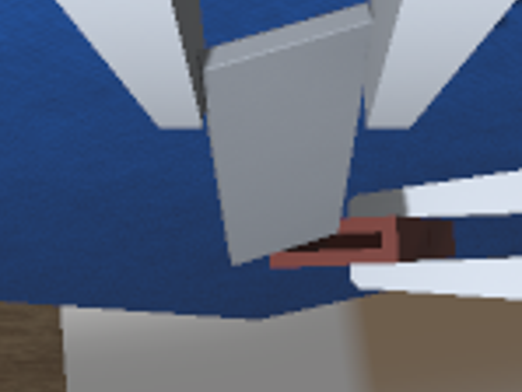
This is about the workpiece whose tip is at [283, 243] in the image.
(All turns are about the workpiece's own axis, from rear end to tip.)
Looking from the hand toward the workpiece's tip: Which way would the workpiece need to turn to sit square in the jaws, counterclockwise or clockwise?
clockwise
